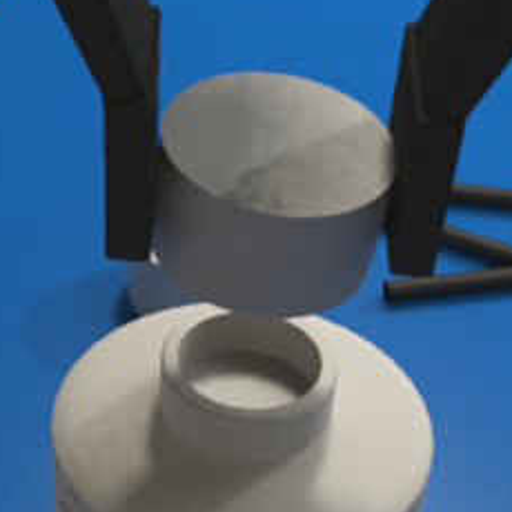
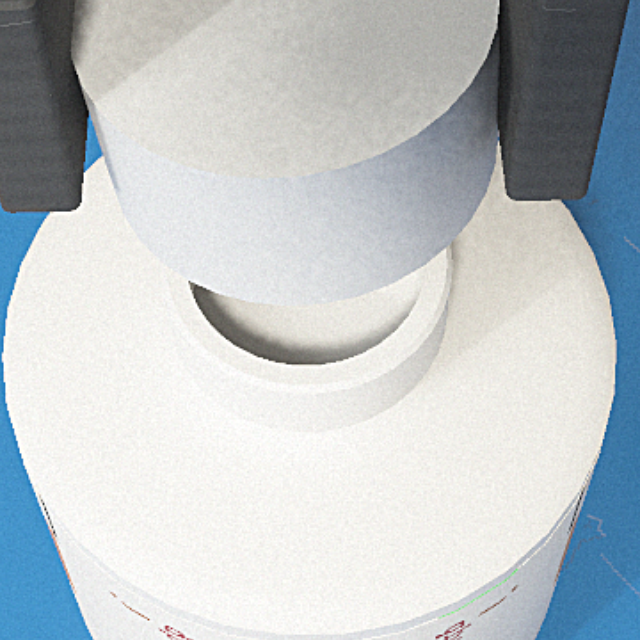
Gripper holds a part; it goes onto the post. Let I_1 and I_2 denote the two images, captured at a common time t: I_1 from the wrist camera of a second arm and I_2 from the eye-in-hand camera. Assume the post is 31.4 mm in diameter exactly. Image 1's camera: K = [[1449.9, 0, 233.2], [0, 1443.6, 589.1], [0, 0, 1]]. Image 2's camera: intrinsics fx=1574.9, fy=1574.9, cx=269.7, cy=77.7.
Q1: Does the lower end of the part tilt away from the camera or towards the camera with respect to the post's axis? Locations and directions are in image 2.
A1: towards
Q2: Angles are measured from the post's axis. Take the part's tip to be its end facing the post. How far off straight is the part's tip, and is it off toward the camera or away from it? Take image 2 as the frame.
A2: 1.6°, toward the camera
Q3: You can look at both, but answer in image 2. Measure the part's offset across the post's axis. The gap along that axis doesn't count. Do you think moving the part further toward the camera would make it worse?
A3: Yes
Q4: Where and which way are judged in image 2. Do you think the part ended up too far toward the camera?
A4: Yes
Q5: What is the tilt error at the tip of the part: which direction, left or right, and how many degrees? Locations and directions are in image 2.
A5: Right, 4.3°
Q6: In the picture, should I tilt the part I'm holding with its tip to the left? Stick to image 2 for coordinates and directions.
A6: Yes
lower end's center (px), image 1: x=260, y=244
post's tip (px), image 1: x=249, y=358
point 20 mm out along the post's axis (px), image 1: x=258, y=267
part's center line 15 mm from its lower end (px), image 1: x=275, y=167
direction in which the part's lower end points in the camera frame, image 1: [-0.14, 0.61, 0.78]
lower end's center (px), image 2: x=302, y=137
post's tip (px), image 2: x=305, y=256
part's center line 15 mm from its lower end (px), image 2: x=286, y=36
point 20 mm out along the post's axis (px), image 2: x=303, y=151
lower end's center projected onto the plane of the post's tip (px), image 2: x=305, y=264
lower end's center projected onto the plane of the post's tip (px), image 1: x=250, y=355
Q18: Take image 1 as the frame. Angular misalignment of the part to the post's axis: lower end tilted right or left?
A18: left
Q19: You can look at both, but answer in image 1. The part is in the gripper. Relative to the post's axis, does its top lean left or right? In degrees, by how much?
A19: right, 4.4°
